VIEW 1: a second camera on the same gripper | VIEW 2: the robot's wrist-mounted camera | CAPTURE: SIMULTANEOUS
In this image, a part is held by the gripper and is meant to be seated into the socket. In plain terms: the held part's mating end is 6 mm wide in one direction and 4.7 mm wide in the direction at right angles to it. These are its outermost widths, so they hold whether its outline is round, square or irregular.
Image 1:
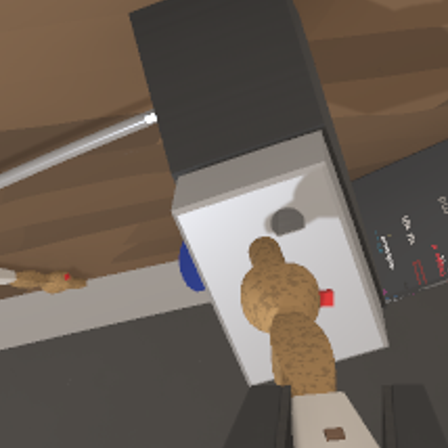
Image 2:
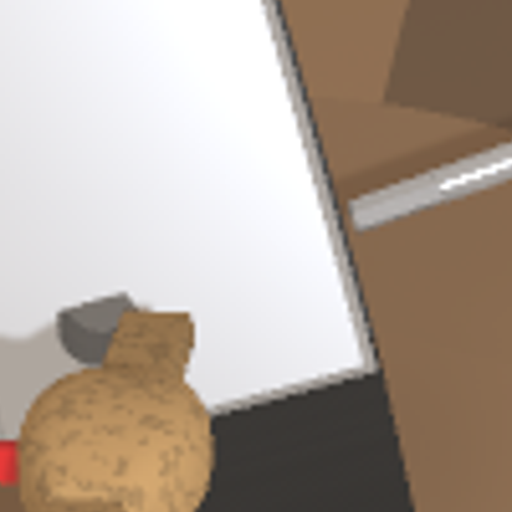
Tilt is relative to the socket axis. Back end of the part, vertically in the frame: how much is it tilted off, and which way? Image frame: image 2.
9°, down

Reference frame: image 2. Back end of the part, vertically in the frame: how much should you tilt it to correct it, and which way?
9°, up

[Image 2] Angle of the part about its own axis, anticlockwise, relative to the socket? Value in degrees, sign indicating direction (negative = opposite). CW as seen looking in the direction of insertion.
-17

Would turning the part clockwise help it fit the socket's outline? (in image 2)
No.

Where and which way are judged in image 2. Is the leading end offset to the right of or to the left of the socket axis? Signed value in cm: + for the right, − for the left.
+0.46

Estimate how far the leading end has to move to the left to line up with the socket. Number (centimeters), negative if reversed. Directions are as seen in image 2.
+0.46

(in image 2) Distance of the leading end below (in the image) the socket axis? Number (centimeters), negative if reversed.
-0.16

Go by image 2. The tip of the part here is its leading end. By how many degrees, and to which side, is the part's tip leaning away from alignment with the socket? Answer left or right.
7 degrees, right

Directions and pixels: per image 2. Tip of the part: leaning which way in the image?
Right
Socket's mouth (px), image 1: [287, 223]
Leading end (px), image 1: [264, 251]
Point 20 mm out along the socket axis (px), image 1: [289, 273]
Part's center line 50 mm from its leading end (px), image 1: [302, 362]
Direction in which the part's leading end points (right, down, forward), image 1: [-0.13, -0.44, 0.89]
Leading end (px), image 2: [157, 331]
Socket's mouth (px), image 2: [98, 327]
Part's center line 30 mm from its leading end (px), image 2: [102, 491]
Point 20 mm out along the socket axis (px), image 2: [93, 382]
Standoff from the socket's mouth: 0.84 cm
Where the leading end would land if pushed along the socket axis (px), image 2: [156, 310]
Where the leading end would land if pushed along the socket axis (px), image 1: [264, 231]

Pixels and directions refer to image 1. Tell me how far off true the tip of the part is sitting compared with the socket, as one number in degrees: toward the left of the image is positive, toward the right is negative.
7°

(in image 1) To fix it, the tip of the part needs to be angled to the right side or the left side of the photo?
It needs to be angled to the right side.
